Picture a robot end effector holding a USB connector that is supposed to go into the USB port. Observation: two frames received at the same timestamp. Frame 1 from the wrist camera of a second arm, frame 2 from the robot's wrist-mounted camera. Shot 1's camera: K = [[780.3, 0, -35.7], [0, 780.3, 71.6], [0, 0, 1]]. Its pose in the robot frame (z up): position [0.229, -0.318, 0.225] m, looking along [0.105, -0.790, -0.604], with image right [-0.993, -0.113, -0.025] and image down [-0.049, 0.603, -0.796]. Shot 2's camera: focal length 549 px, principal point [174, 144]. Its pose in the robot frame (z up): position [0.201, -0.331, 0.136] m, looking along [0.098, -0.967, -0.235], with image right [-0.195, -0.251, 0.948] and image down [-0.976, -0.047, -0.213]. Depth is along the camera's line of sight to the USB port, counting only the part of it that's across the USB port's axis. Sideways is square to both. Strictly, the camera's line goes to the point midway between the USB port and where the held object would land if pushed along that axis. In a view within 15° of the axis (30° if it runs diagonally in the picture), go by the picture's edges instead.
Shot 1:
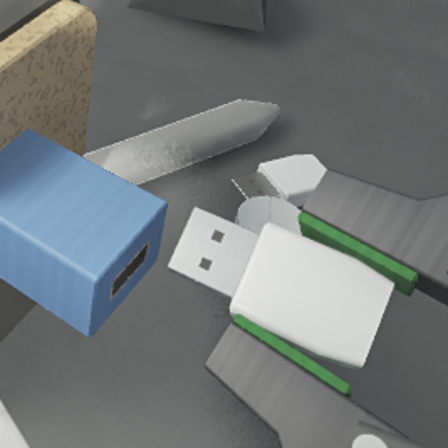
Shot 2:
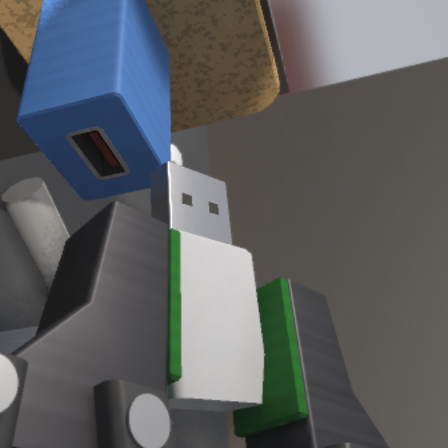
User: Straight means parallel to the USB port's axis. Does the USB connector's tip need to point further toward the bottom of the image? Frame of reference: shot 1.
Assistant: No

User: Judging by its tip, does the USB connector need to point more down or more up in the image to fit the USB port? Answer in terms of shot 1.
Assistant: up

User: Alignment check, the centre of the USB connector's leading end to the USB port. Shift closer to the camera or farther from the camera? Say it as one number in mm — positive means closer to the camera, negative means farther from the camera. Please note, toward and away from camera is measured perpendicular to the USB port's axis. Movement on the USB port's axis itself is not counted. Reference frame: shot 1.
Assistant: -12.6

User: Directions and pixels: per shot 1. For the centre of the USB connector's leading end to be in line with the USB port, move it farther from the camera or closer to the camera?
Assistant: Farther

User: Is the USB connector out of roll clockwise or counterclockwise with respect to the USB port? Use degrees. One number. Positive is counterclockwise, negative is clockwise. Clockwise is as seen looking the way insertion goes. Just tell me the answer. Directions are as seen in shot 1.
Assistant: 33

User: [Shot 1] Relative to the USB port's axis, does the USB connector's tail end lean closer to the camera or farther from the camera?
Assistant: Farther

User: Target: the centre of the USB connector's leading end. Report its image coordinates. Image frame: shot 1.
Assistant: [181, 238]

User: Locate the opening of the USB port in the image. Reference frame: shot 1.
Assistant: [129, 269]

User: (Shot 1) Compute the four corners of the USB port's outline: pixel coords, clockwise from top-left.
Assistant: [147, 242], [145, 258], [111, 297], [113, 281]

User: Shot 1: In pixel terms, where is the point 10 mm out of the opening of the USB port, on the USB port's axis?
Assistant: [175, 297]

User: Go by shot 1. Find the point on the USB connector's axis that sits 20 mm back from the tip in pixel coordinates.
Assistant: [295, 290]

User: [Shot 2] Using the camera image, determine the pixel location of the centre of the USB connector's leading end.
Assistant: [188, 176]

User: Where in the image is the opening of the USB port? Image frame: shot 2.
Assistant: [99, 154]

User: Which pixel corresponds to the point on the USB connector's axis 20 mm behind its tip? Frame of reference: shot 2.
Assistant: [197, 304]

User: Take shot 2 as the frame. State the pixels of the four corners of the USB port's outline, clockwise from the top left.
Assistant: [70, 135], [97, 129], [126, 171], [101, 177]

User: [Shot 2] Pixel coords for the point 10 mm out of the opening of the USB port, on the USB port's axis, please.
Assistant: [95, 202]

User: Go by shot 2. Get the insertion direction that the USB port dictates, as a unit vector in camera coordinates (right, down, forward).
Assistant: [-0.02, -0.77, 0.63]

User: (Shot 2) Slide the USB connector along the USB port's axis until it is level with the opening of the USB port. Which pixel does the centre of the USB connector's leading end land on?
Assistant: [186, 134]

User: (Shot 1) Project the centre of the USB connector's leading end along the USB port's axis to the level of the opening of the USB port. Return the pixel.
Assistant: [138, 214]

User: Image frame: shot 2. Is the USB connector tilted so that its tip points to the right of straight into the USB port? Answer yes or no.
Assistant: no

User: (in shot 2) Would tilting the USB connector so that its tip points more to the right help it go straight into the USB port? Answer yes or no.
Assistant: yes
